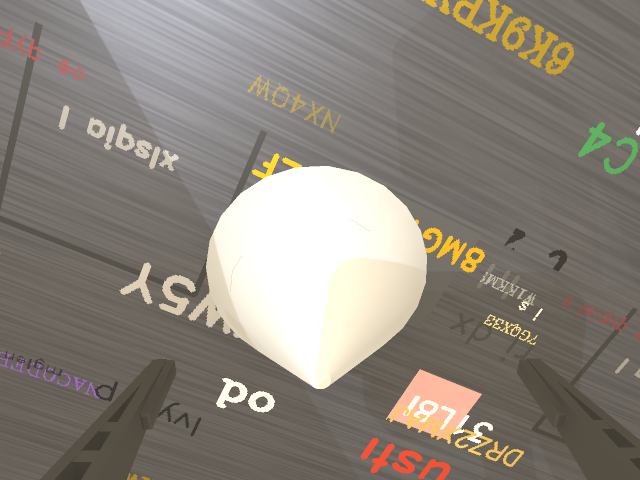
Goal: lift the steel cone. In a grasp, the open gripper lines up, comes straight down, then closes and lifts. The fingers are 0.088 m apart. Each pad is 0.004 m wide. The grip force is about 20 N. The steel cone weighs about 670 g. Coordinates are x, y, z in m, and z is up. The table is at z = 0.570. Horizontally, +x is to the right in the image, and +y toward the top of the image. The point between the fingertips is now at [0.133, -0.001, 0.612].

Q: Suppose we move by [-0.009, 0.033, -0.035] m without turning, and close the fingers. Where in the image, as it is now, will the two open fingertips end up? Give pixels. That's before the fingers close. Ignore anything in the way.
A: [164, 201] and [455, 203]

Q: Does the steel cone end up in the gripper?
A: No

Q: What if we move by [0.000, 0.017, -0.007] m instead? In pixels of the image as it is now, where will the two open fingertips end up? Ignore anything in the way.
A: [176, 294] and [515, 295]

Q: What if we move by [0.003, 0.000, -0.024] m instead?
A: [208, 317] and [493, 317]
